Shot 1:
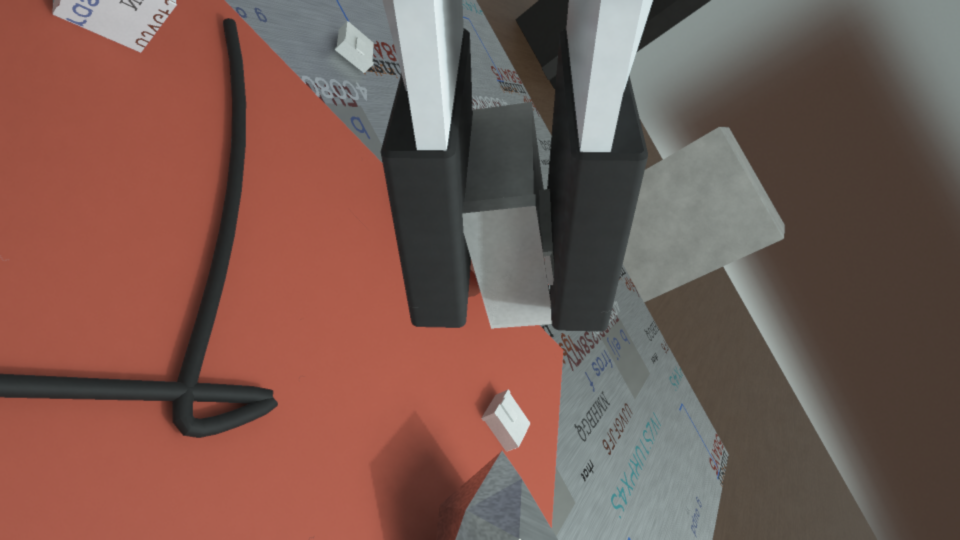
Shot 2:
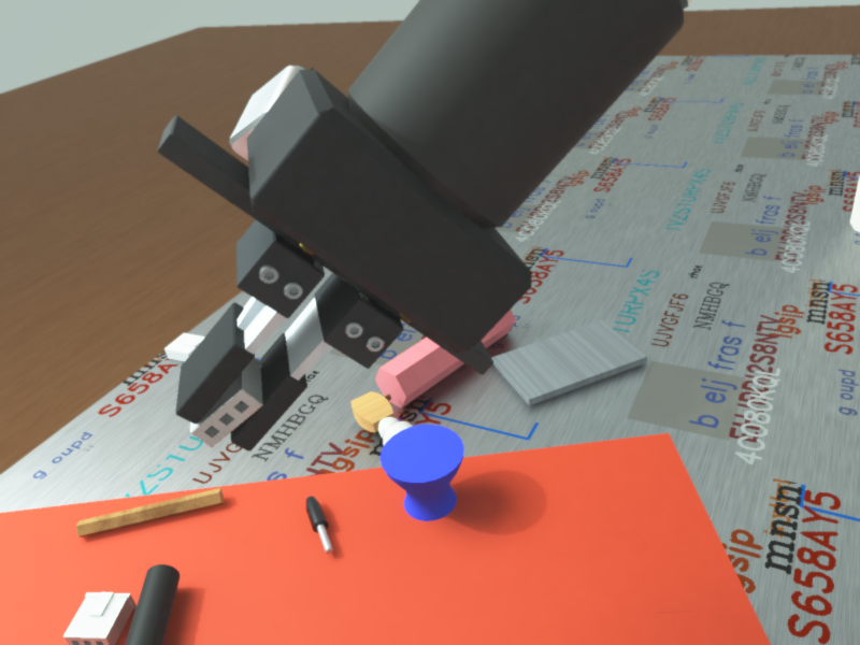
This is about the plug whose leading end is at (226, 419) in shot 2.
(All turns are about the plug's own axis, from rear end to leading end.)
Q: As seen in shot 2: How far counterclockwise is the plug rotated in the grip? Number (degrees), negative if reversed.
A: -9
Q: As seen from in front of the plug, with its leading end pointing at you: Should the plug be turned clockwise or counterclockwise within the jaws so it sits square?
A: Counterclockwise
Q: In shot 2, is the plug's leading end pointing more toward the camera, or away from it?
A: Toward
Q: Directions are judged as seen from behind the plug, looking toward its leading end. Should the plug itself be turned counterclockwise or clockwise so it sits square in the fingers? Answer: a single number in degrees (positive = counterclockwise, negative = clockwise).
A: -9
